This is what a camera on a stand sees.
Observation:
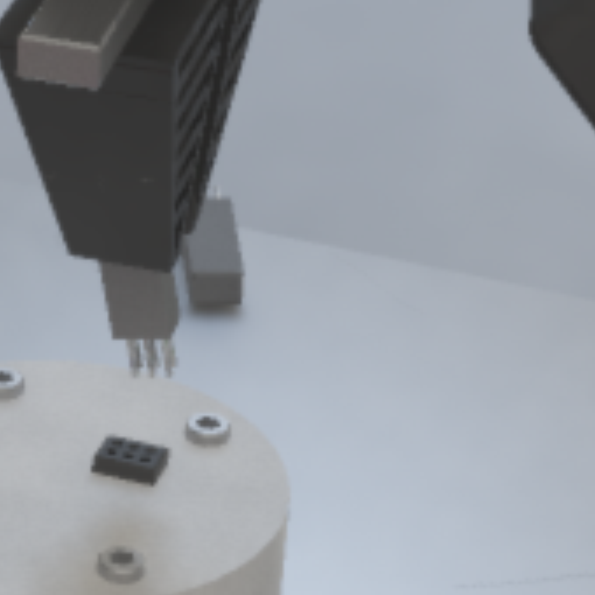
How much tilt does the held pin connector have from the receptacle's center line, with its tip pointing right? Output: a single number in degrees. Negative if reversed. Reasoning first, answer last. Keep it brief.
Tip at x=154, y=371
10 mm back along its center line: x=143, y=311
If it were straight, that would be at x=158, y=311
The difference has a component of 14.8 px left
At about 7.07 px/mm, that's 14.8 / 7.07 = 2.1 mm
Its rear end leans asin(2.1 / 10) = 12° that way, so its tip points right
Answer: 12

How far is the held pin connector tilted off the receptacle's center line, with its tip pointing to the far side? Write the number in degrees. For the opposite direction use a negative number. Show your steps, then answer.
Tip at x=154, y=371
10 mm back along its center line: x=143, y=311
If it were straight, that would be at x=158, y=311
The difference has a component of 0.3 px to the far side
At about 3.47 px/mm, that's 0.3 / 3.47 = 0.1 mm
Its rear end leans asin(0.1 / 10) = 1° that way, so its tip points to the near side
Answer: -1
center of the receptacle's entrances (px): x=131, y=451
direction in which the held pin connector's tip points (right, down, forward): [0.22, 0.86, 0.46]
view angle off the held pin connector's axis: 61 deg
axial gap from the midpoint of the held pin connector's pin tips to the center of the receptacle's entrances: 12.3 mm
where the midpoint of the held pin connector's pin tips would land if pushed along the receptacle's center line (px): x=149, y=444
